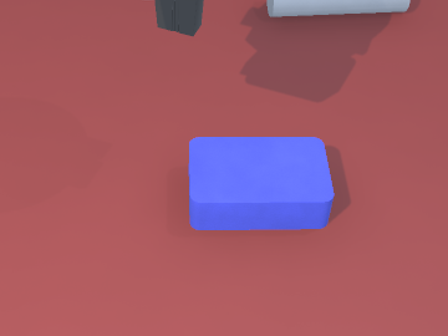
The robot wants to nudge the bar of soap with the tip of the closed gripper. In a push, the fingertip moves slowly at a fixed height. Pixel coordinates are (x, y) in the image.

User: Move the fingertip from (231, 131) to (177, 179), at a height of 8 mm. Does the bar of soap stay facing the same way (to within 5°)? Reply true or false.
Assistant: false
